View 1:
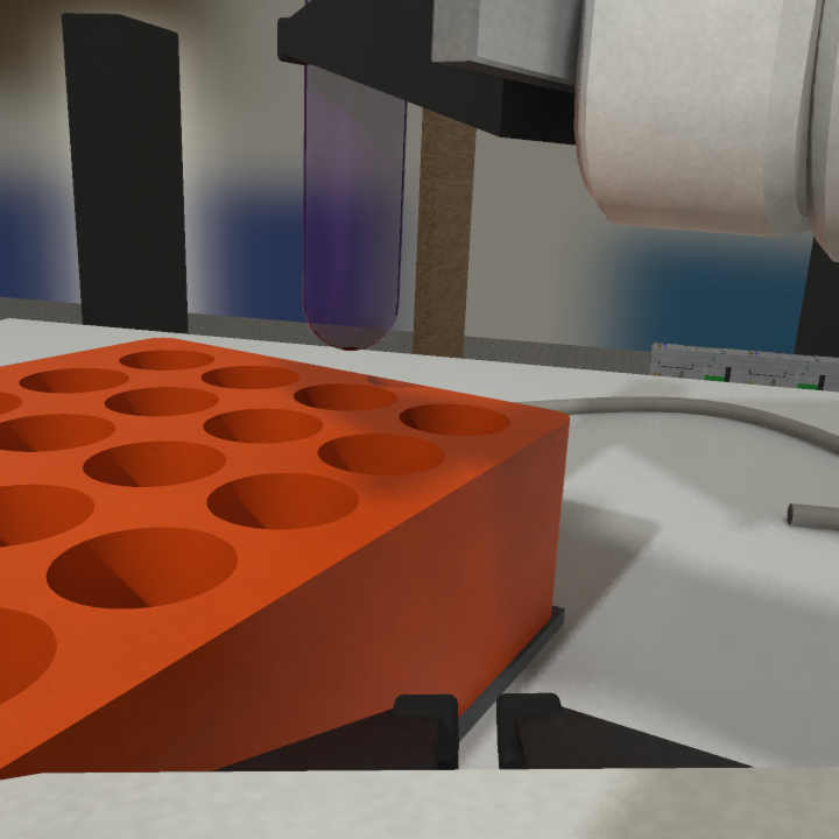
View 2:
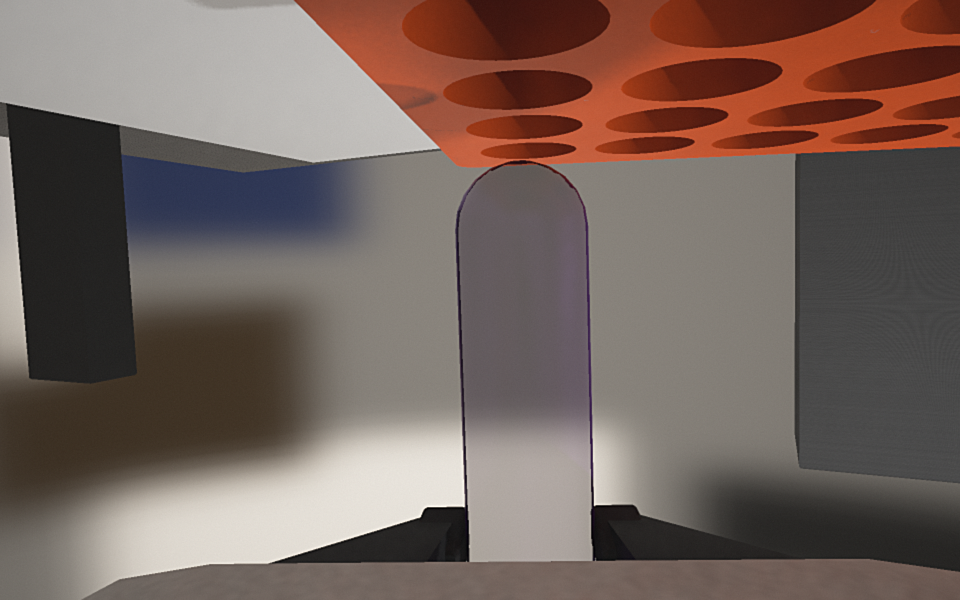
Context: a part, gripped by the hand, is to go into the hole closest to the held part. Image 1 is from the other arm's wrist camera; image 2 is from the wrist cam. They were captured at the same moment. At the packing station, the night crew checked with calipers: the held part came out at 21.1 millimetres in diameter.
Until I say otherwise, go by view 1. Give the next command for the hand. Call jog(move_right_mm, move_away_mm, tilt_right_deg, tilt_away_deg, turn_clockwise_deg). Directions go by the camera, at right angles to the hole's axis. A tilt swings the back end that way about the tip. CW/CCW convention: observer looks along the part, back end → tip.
jog(-0.7, 0.6, 0, 0, 0)
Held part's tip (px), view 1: (349, 348)
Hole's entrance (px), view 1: (345, 396)
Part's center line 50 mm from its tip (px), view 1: (355, 110)
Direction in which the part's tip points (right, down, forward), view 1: [-0.05, 0.96, 0.29]
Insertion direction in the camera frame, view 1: [-0.05, 0.96, 0.28]
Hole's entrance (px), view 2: (517, 92)
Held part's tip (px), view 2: (519, 162)
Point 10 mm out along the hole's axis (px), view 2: (519, 156)
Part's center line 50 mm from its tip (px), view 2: (528, 472)
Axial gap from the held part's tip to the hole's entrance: 11.1 mm
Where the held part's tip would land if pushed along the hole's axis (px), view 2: (517, 90)
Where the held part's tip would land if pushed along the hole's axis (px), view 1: (348, 397)
